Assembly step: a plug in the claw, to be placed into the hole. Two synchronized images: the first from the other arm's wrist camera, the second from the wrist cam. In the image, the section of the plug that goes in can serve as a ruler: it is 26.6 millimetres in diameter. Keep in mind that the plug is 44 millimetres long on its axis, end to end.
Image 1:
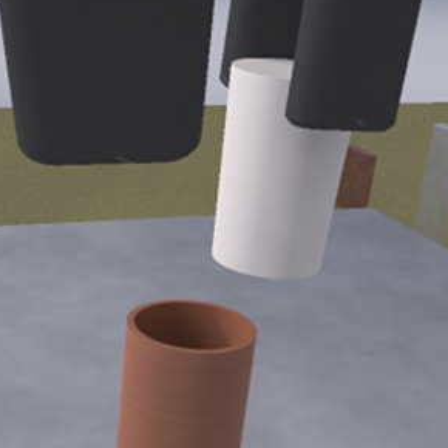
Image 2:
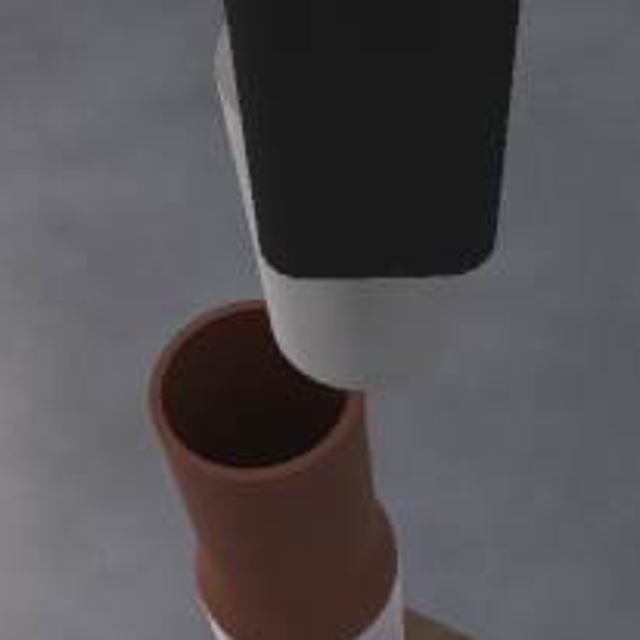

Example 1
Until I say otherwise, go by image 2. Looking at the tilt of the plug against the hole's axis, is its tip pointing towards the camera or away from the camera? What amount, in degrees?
0 degrees
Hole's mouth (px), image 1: [191, 324]
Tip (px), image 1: [265, 259]
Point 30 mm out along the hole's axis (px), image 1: [205, 203]
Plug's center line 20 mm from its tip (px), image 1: [279, 176]
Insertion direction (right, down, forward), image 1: [-0.06, 0.91, 0.41]
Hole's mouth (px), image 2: [255, 385]
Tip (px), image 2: [366, 310]
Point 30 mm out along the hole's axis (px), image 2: [223, 250]
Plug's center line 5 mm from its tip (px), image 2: [365, 287]
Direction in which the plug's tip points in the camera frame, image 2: [0.05, 0.51, 0.86]
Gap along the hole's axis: 16 mm
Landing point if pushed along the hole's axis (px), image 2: [372, 377]
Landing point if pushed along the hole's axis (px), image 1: [256, 321]
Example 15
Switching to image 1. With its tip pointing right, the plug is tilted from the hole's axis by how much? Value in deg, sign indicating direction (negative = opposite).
-1
